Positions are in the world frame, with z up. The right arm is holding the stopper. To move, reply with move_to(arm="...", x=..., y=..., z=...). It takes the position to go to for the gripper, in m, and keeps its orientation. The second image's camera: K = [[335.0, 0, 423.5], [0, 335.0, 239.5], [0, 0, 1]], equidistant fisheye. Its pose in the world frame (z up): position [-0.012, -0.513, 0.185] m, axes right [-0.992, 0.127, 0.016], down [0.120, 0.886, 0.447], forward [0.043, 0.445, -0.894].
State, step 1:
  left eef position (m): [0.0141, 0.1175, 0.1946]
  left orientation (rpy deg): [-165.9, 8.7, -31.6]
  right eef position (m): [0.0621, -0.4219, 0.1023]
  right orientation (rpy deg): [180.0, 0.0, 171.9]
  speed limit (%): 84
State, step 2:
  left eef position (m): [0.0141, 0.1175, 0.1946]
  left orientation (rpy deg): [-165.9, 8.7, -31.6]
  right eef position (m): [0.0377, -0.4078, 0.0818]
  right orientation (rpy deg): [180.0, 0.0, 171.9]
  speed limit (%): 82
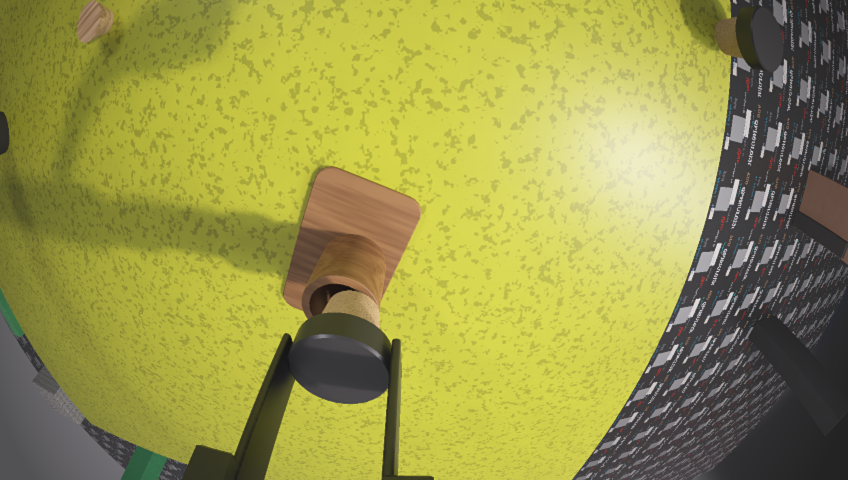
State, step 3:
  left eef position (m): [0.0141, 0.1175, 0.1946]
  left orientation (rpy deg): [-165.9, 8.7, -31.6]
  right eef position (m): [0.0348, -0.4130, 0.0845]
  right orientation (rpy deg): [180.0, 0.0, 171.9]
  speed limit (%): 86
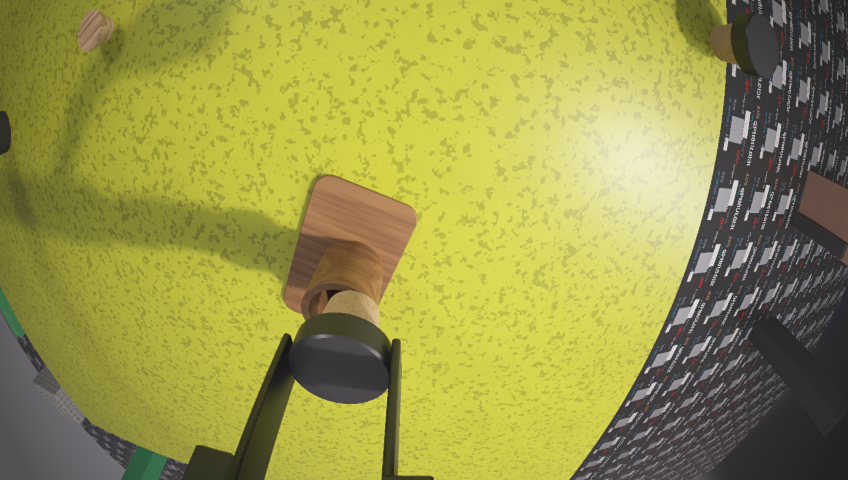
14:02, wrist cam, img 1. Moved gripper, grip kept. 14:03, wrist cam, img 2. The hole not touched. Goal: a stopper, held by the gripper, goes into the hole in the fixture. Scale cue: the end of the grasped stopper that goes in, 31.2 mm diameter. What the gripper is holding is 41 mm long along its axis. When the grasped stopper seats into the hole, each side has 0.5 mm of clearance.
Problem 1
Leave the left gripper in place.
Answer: move_to(arm="left", x=0.0141, y=0.1175, z=0.1946)
